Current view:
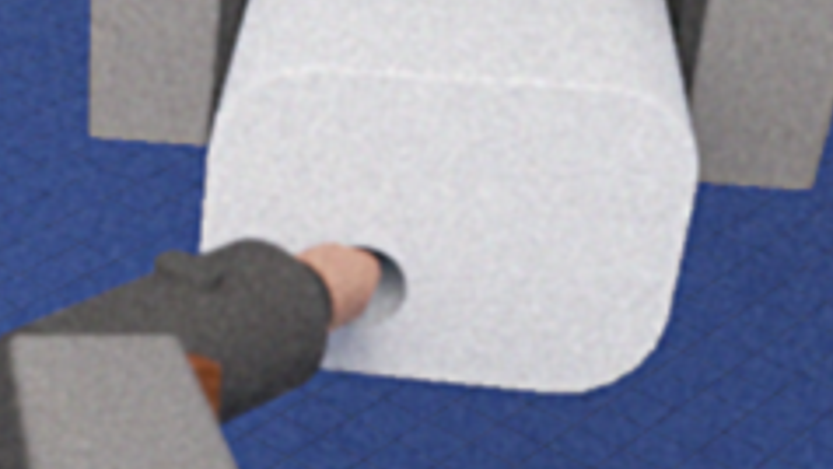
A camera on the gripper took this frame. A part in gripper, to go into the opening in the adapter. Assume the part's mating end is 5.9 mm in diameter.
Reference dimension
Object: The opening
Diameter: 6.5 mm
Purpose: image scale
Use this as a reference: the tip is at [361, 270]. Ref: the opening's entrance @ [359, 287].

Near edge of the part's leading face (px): [364, 251]
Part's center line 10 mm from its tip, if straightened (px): [354, 338]
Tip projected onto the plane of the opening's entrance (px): [362, 265]
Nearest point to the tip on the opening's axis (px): [358, 293]
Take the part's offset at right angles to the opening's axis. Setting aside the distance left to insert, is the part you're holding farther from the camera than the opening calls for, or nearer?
Nearer
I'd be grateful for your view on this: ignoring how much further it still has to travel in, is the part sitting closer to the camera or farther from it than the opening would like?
closer
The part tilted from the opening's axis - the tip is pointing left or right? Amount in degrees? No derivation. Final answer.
34° right
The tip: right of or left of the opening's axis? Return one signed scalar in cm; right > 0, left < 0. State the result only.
0.01
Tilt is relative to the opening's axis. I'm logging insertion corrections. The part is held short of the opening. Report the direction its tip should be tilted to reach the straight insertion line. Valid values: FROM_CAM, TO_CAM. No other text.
TO_CAM
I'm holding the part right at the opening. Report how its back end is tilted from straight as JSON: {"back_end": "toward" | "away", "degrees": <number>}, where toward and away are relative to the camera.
{"back_end": "toward", "degrees": 4}
